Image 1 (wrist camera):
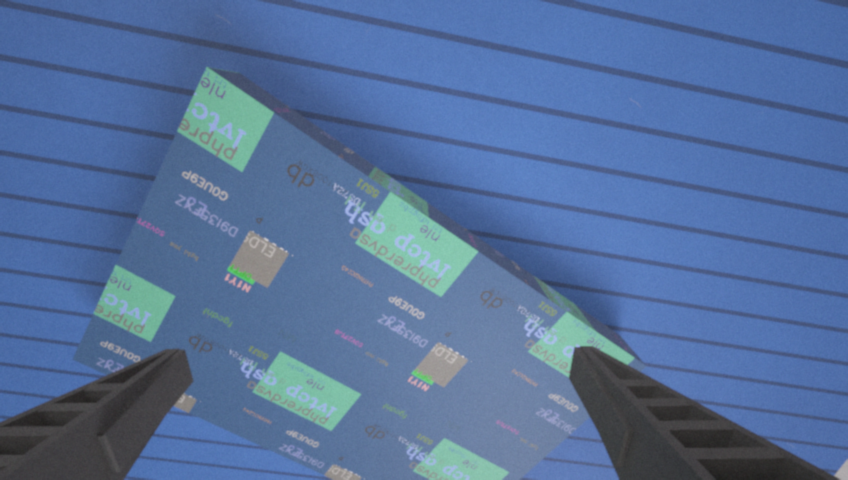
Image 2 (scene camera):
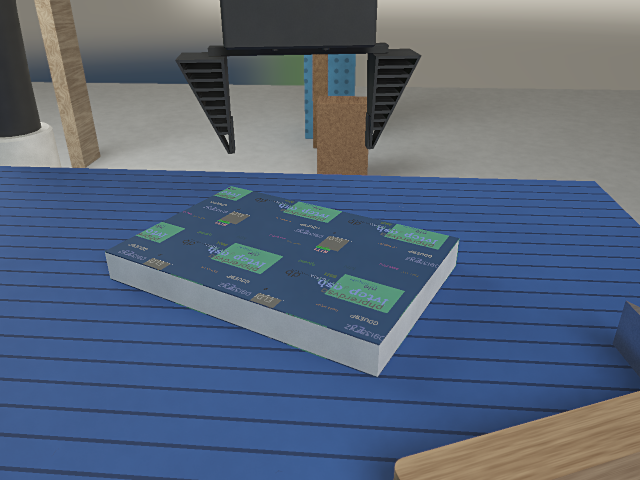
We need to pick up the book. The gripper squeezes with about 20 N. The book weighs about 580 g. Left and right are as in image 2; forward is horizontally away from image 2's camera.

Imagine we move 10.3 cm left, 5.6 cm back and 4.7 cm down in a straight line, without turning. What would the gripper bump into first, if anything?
Nothing
